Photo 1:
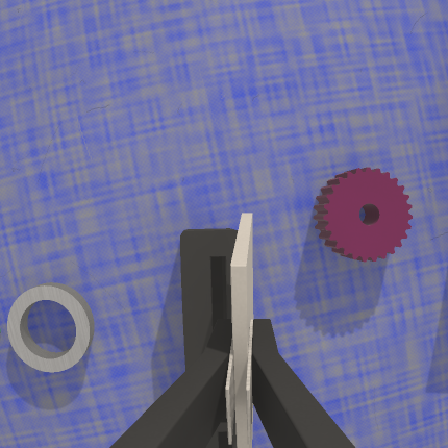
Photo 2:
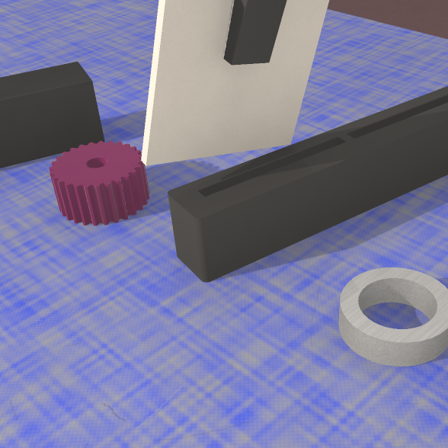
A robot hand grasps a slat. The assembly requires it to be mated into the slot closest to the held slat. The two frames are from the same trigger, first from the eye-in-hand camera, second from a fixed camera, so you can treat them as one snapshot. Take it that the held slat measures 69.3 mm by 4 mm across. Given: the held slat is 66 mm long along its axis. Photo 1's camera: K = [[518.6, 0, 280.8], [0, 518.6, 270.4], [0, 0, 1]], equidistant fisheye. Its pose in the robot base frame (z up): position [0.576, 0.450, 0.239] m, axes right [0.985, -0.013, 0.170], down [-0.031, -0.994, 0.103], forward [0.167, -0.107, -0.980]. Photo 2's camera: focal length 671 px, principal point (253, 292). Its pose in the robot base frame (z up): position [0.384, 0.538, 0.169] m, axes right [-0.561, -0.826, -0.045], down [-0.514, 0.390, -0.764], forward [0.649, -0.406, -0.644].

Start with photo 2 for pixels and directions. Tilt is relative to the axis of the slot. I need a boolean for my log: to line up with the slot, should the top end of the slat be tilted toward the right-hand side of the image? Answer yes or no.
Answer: no
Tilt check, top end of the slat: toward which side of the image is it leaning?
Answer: Right
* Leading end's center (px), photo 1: (248, 299)
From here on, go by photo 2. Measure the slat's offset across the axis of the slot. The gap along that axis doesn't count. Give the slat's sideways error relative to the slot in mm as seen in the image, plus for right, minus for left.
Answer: -22 mm
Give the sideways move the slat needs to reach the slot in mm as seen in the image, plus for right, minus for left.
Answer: +22 mm
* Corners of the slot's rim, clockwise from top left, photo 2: (197, 189), (337, 136), (346, 141), (205, 196)
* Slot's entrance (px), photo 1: (220, 343)
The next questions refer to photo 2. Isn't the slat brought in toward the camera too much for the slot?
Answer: Yes
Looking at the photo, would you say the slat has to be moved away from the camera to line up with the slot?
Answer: Yes
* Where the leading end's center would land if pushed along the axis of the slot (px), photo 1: (246, 296)
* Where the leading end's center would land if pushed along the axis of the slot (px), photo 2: (222, 168)
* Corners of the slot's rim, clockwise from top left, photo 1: (210, 257), (225, 256), (231, 422), (217, 423)
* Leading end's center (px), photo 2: (220, 152)
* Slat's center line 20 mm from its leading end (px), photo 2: (229, 106)
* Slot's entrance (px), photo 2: (275, 164)
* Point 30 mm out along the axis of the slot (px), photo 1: (225, 363)
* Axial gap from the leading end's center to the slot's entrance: 7 mm
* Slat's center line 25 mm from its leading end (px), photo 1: (246, 325)
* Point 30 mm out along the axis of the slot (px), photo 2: (273, 94)
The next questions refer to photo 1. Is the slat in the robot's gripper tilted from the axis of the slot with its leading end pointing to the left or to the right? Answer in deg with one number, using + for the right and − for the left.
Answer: 7.8
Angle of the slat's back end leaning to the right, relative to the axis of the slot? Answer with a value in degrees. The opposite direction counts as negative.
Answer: -7.8
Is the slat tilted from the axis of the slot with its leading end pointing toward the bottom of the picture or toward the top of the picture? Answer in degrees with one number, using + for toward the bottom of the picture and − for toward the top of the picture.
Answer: -11.8
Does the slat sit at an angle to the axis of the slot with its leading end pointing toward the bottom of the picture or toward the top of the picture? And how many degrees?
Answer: 11.8 degrees up
